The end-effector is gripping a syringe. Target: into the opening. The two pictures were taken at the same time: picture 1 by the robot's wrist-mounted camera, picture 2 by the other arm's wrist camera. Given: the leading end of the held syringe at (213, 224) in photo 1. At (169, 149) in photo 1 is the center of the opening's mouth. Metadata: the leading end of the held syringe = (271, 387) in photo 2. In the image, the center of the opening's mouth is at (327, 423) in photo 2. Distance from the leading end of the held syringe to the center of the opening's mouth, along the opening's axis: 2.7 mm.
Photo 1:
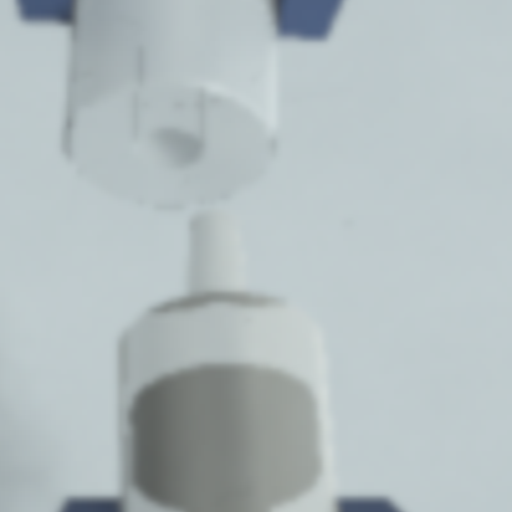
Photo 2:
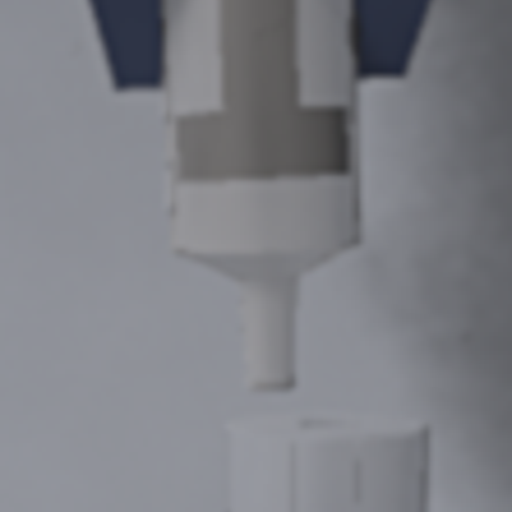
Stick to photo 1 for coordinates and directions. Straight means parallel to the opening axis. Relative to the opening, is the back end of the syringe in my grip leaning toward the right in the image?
Yes

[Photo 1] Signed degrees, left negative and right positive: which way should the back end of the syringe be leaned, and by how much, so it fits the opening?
-3.0°

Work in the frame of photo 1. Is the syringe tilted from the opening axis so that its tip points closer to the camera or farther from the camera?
Farther

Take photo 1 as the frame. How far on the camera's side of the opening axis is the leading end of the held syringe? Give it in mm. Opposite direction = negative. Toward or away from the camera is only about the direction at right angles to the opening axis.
-8

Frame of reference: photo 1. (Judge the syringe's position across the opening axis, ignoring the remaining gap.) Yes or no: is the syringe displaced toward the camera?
No
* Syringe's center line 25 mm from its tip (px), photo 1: (225, 467)
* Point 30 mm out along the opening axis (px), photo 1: (160, 458)
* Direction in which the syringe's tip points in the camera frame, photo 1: [-0.01, -0.89, 0.46]
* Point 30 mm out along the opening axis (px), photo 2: (332, 84)
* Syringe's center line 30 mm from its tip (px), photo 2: (259, 62)
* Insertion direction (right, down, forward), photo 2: [0.00, 0.98, 0.17]
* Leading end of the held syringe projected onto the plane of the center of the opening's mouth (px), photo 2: (271, 415)
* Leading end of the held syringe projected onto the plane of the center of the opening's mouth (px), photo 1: (213, 199)

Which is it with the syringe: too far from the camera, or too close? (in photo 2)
Too far from the camera, 7 mm.

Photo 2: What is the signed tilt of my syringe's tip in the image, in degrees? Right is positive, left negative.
2.6°
